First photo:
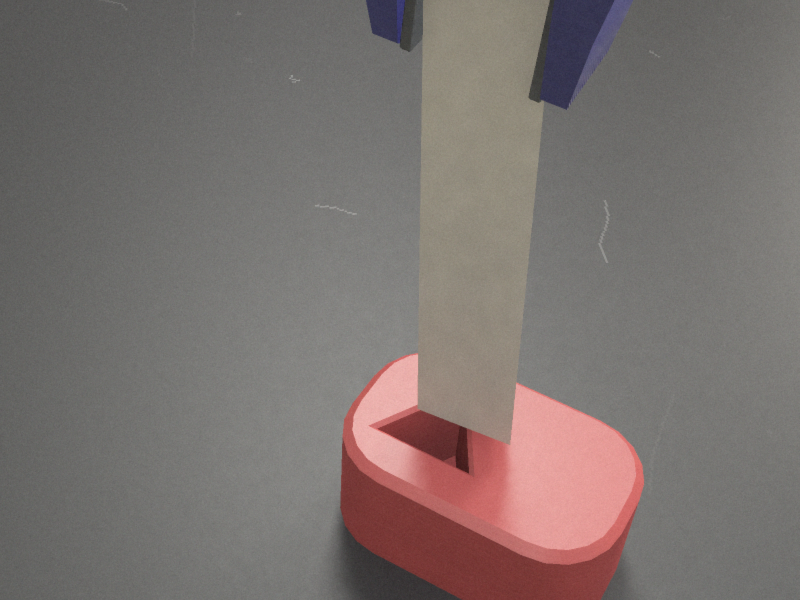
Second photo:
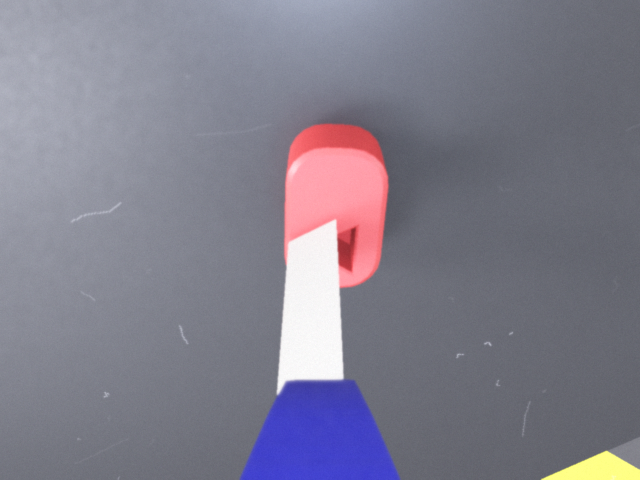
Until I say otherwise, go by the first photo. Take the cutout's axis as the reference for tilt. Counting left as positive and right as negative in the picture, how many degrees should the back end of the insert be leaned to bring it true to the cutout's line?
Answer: -3.2°
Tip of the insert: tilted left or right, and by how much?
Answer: Right by 3.2°
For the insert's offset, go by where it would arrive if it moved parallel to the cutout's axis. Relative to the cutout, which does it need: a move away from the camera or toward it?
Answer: toward
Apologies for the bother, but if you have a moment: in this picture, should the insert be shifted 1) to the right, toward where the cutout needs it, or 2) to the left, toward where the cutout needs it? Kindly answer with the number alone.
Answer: 2
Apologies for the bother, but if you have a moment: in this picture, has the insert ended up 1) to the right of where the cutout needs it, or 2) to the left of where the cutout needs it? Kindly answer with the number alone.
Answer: 1
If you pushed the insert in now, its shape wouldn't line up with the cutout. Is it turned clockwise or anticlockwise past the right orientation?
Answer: It's turned anticlockwise past it.
